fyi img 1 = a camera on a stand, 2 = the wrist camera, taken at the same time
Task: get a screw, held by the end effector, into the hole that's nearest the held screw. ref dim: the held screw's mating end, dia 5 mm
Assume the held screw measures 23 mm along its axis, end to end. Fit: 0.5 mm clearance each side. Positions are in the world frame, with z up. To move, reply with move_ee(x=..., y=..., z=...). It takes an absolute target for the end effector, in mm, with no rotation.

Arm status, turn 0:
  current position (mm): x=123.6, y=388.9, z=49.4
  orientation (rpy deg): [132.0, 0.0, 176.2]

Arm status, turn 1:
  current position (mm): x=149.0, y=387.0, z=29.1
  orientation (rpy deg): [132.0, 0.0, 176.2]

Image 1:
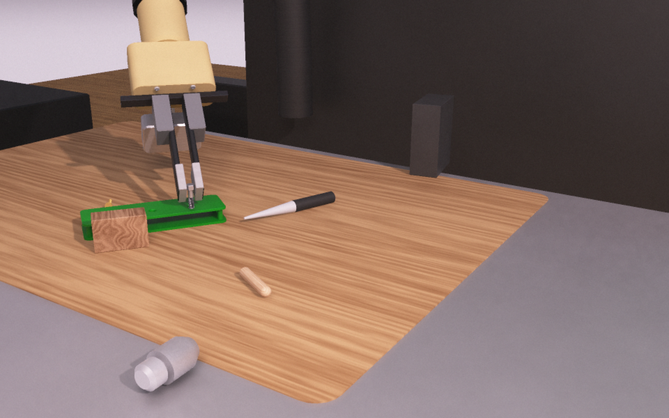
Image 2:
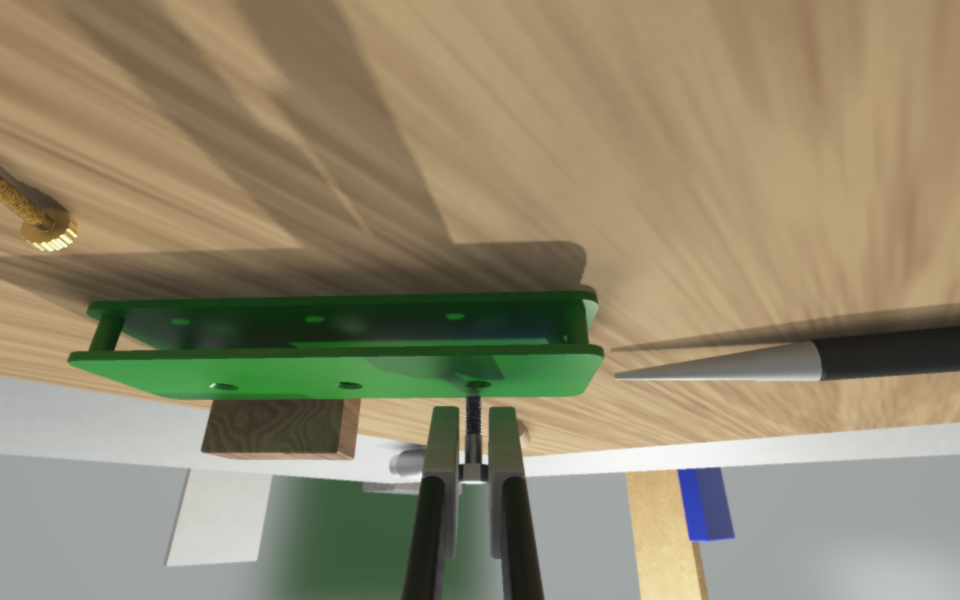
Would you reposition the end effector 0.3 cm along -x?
move_ee(x=146.0, y=387.0, z=29.1)
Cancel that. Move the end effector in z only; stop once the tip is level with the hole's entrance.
move_ee(x=149.0, y=387.0, z=28.1)
